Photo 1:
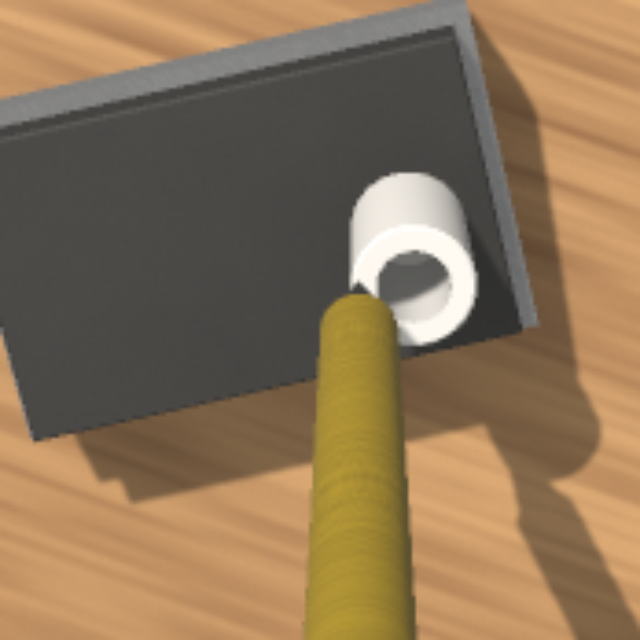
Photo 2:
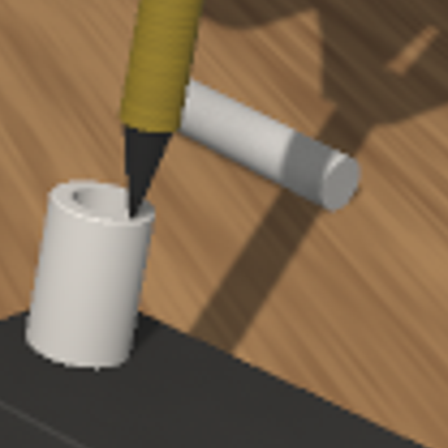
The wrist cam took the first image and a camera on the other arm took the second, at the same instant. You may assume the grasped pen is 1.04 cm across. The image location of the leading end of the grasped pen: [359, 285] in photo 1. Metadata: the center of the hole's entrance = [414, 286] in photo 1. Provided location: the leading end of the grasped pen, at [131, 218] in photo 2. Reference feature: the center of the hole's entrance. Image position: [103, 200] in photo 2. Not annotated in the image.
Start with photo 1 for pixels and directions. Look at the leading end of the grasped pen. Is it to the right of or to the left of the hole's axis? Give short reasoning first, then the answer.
Leading end at [359, 285], hole at [414, 286]
Gap along the axis ≈ 0.2 mm
Pushed straight in, it lands at [359, 284]
Its miss has a component of 54.6 px to the left
Scale that way ≈ 6.99 px/mm
Offset = 54.6 / 6.99 = 7.8 mm
=> left
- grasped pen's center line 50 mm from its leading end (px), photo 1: [359, 439]
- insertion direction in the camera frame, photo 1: [-0.03, -0.18, 0.98]
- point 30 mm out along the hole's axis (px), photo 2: [133, 33]
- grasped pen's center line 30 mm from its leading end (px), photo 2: [162, 48]
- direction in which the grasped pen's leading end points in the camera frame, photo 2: [-0.15, 0.97, 0.20]
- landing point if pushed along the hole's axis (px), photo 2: [131, 219]
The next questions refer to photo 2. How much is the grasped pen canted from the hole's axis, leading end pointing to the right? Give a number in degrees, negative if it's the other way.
0
